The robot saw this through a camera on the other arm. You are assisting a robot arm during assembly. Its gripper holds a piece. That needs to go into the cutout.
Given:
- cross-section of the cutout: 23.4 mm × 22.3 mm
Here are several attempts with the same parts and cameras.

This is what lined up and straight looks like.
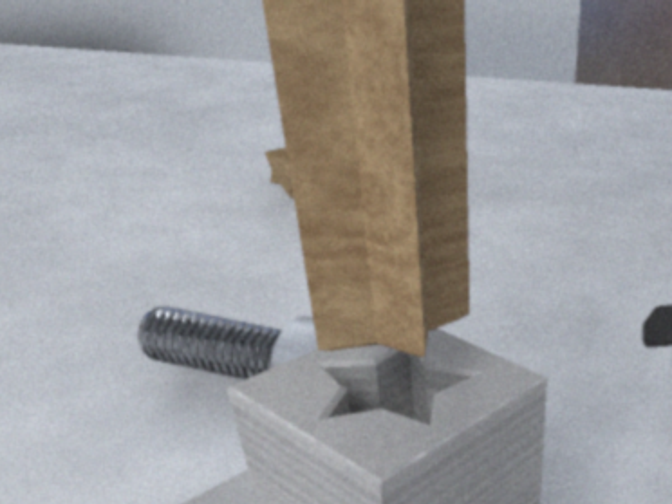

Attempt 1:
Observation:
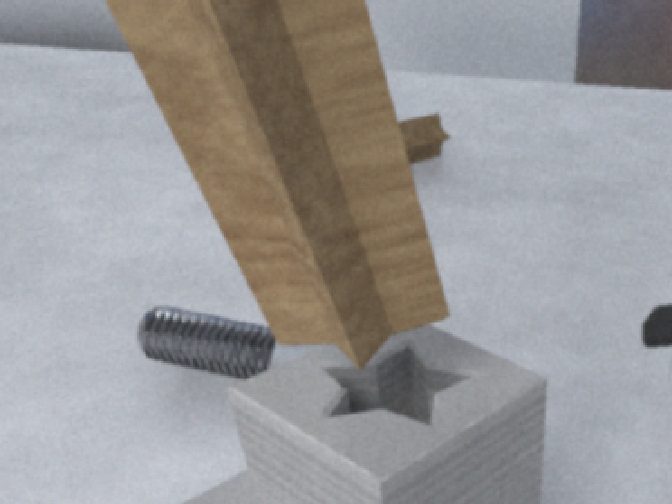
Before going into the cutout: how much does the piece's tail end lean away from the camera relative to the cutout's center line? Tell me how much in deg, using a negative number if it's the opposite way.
-7
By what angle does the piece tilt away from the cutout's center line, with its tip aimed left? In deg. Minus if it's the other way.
-12

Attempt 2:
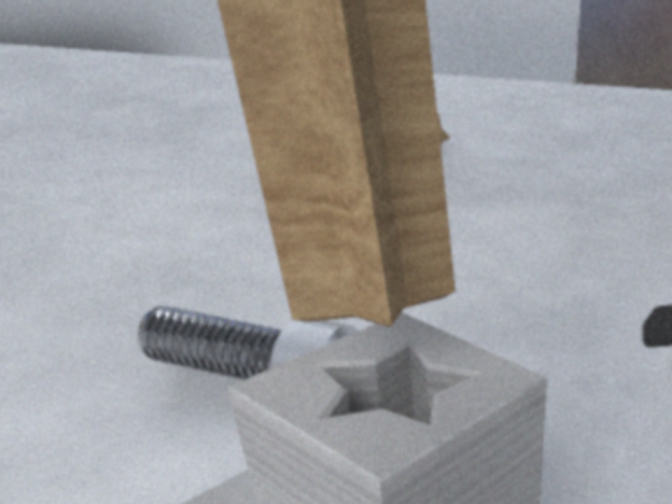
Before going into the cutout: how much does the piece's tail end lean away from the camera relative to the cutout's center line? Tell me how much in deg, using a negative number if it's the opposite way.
5
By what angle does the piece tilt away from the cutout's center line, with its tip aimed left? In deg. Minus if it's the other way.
-3

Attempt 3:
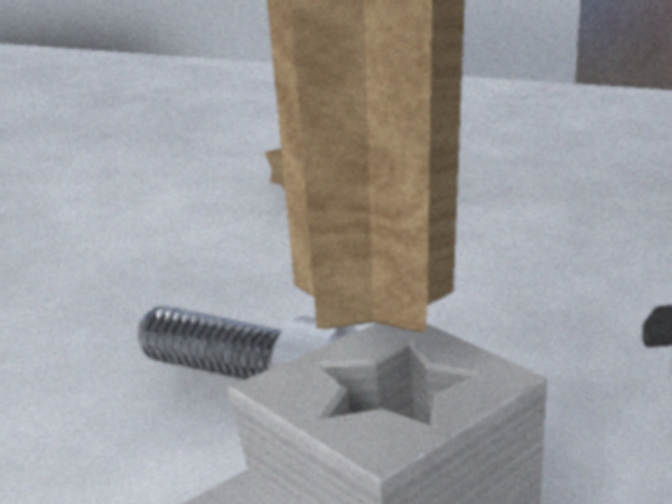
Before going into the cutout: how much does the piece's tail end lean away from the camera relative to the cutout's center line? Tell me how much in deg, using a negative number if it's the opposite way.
1
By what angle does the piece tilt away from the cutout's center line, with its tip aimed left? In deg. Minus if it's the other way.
4

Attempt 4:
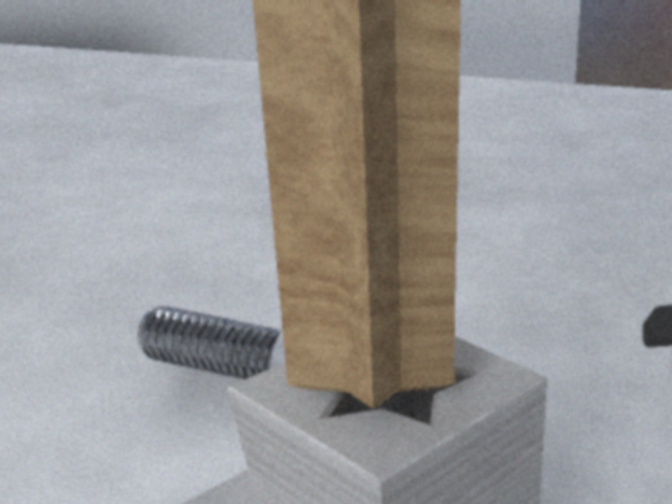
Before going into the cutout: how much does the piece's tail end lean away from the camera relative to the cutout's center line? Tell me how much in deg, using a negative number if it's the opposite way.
10
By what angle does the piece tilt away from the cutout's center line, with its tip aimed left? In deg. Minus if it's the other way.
4

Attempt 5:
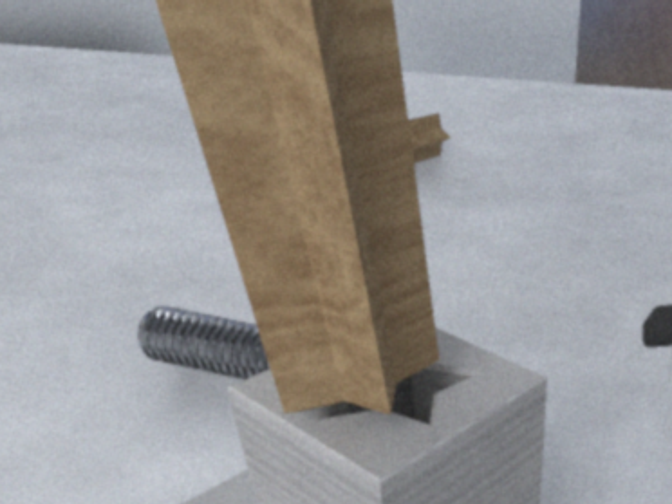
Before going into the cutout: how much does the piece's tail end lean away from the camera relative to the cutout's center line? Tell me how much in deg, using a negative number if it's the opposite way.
-2
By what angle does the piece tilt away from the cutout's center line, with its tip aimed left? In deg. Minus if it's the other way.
-4

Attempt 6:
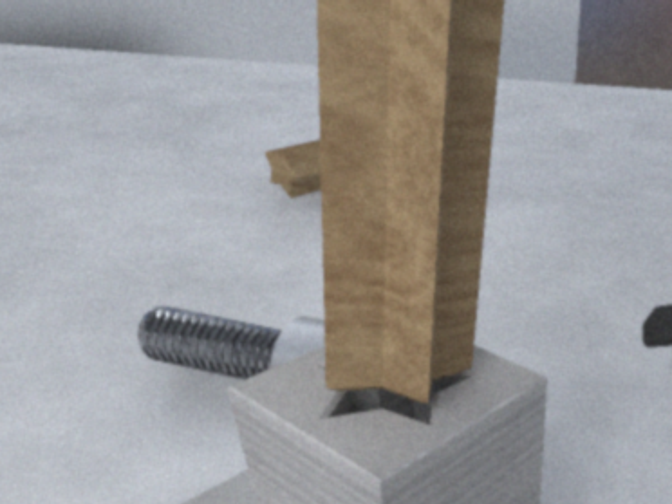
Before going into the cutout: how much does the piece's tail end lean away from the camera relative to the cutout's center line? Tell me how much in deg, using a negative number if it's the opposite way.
5
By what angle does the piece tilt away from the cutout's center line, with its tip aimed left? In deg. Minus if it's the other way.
6

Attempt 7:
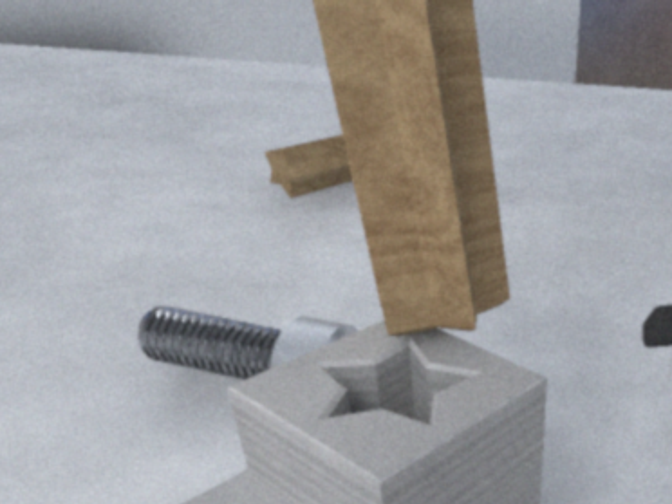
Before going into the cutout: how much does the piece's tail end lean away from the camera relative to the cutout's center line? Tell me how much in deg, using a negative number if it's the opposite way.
8
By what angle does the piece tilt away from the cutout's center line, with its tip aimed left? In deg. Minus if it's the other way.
-7
